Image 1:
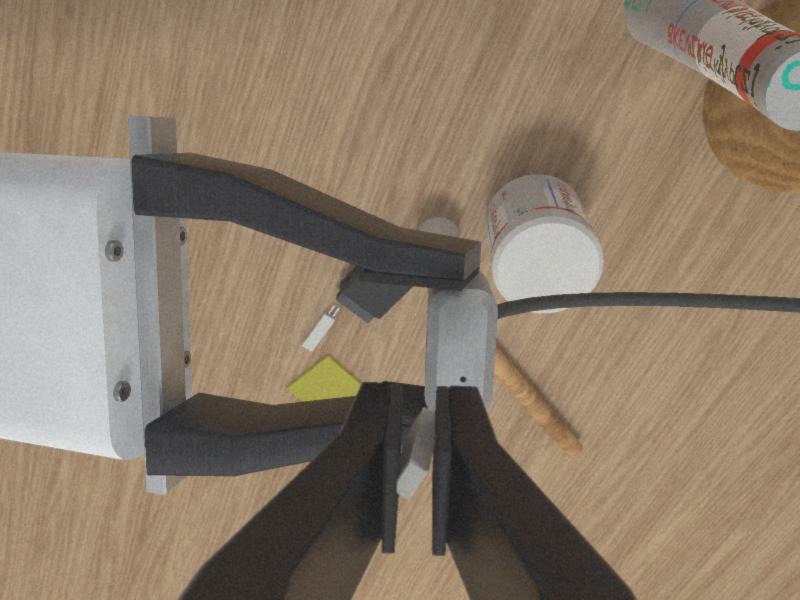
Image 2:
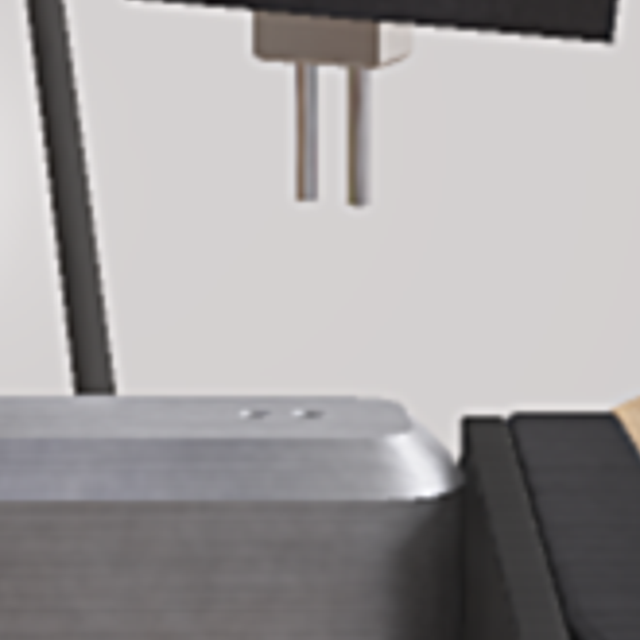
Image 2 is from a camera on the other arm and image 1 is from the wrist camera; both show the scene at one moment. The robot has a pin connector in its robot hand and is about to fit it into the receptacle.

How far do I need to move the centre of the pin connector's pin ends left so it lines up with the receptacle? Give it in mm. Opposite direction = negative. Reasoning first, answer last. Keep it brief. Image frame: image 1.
Leading end at (426, 411), receptacle at (462, 385)
Gap along the axis ≈ 11.0 mm
Pushed straight in, it lands at (426, 392)
Its miss has a component of 36.2 px left
Scale that way ≈ 4.71 px/mm
Offset = 36.2 / 4.71 = 7.7 mm
So: -7.7
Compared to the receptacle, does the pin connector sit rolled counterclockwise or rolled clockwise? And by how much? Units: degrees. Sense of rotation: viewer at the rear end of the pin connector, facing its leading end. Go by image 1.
clockwise, 29°
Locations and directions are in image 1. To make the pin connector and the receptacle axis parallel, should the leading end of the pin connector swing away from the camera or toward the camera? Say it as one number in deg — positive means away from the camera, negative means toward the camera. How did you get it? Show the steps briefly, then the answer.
Leading end at (426, 411)
20 mm back along its center line: (416, 454)
If it were straight, that would be at (426, 456)
The difference has a component of 2.7 px toward the camera
At about 5.42 px/mm, that's 2.7 / 5.42 = 0.5 mm
Its rear end leans asin(0.5 / 20) = 1° that way, so its leading end points away from the camera
So: -1
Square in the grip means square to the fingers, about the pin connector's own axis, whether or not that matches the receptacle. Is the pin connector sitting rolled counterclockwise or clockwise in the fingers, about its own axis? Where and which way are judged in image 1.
clockwise
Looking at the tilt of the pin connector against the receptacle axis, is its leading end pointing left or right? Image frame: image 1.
right
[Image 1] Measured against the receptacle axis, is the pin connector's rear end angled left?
yes
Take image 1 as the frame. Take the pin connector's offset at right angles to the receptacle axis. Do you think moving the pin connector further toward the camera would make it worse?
No
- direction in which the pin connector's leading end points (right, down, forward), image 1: [0.12, -0.20, 0.97]
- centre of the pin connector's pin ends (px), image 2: (332, 201)
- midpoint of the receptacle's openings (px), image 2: (281, 413)
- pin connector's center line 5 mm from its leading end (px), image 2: (332, 91)
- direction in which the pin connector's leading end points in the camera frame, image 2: [0.01, 0.98, 0.19]
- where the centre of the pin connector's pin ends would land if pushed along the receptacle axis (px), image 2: (331, 446)
